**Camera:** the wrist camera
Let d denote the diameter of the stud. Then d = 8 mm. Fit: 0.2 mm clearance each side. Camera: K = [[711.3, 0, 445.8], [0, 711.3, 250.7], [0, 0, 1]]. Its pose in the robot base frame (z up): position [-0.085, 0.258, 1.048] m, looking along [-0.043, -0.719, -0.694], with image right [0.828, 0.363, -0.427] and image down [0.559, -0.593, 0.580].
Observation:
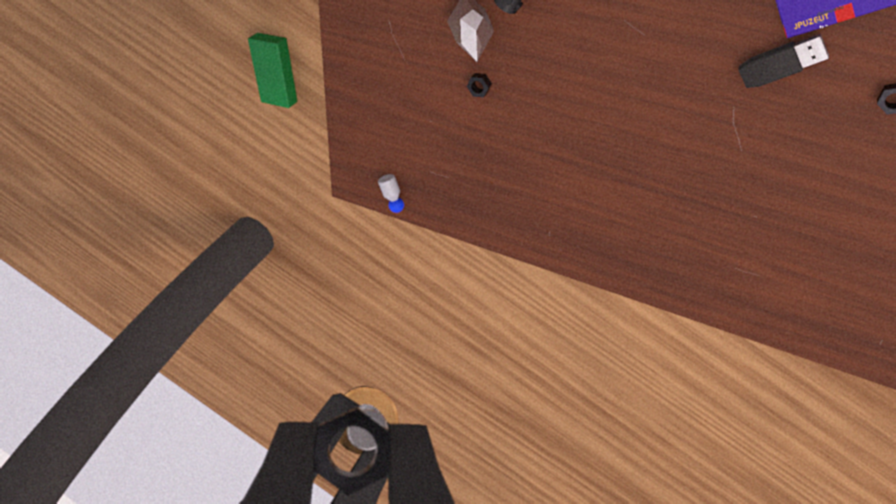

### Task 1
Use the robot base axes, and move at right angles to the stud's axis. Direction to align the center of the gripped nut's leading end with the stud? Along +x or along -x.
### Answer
+x
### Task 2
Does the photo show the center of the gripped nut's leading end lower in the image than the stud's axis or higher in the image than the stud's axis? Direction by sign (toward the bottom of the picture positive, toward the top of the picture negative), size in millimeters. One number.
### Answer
2.9
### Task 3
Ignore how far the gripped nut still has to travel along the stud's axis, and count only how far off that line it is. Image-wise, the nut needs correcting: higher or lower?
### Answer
Higher
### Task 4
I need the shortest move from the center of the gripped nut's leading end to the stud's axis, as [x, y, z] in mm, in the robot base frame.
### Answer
[0.7, 2.0, -3.4]
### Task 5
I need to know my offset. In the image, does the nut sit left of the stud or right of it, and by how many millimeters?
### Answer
Left of it, 2.8 mm
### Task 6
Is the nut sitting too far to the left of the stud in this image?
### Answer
Yes
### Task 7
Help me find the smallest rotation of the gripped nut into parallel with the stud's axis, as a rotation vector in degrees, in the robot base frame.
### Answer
[0, 0, 0]
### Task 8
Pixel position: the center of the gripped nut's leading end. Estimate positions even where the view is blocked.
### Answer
(352, 448)
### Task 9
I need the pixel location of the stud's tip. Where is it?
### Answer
(367, 429)
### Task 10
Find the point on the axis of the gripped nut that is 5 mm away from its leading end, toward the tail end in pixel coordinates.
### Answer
(352, 450)
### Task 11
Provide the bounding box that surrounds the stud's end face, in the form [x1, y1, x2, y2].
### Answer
[347, 409, 387, 449]
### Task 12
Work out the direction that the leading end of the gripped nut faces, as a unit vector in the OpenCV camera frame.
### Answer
[-0.12, 0.18, 0.98]
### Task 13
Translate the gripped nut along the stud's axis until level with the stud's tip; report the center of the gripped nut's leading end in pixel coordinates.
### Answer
(352, 444)
